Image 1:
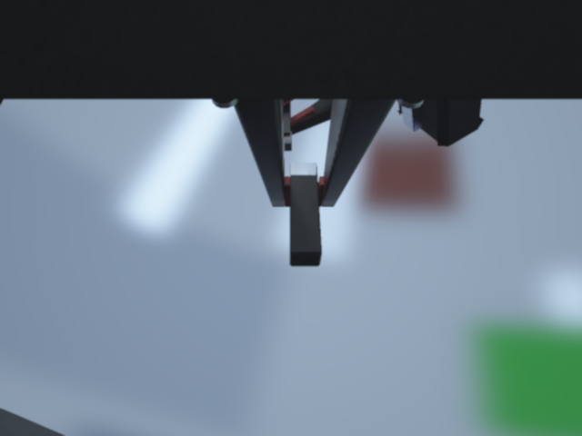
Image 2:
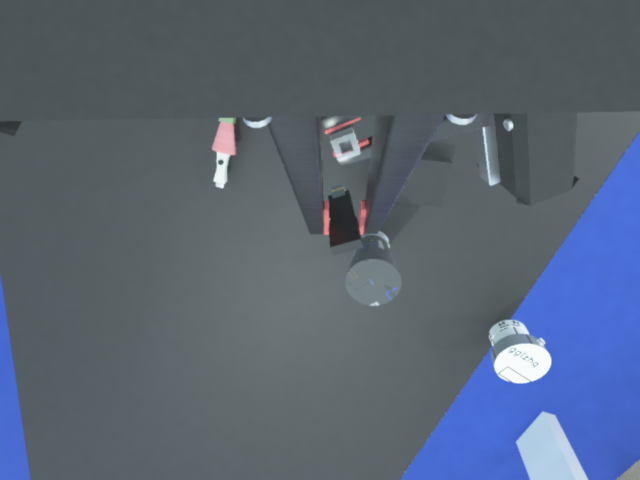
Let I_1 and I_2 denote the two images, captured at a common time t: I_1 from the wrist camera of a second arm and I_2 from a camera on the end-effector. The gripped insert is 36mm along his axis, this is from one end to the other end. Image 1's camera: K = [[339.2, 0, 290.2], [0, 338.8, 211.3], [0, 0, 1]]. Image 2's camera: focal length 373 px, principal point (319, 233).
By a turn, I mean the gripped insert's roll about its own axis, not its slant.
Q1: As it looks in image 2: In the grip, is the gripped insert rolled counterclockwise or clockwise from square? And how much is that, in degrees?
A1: counterclockwise, 17.2°

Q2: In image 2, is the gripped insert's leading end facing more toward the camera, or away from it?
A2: away
